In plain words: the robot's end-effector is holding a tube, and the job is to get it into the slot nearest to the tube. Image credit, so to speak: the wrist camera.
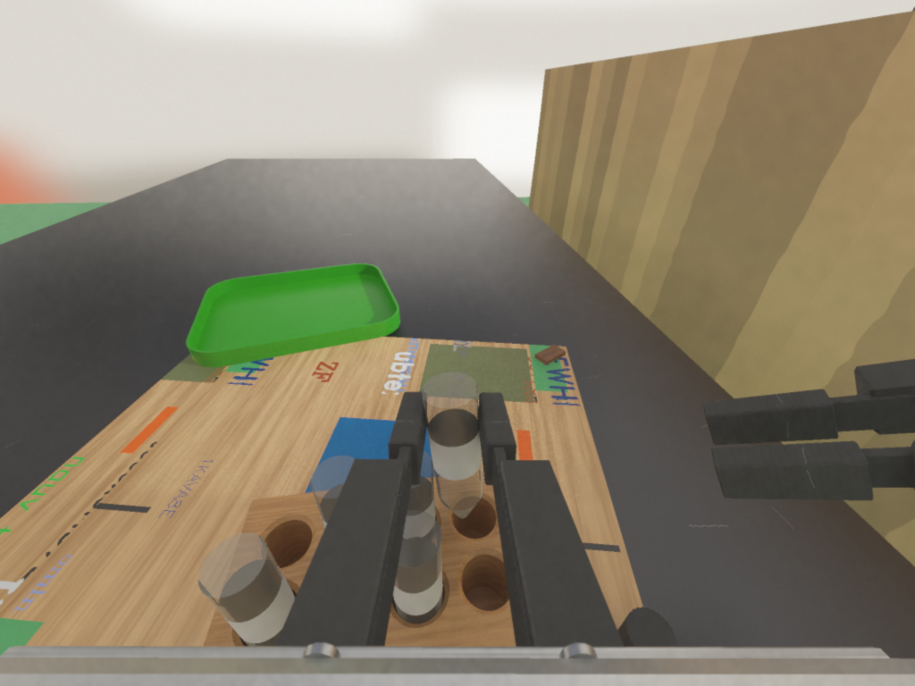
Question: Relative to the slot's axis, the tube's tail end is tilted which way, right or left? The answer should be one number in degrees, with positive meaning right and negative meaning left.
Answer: -5

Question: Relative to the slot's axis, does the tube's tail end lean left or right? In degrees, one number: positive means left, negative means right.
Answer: 5

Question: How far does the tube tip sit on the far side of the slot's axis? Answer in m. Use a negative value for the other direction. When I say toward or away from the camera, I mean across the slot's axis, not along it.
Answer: -0.004

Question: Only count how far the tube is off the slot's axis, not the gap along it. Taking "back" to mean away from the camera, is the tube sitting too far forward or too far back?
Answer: too far forward

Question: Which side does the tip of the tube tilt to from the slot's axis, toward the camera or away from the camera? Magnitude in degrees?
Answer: toward, 1°

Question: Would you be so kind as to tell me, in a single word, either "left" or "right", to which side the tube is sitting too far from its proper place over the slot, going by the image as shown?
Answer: left

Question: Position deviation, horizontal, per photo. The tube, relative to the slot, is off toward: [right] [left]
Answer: Left
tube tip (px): [462, 513]
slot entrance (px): [474, 514]
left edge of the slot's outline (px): [451, 512]
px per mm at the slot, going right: 2.0
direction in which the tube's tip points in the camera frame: [0.07, 0.84, 0.54]
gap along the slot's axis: 0.006 m
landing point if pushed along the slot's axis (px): [462, 520]
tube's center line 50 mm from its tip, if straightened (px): [465, 444]
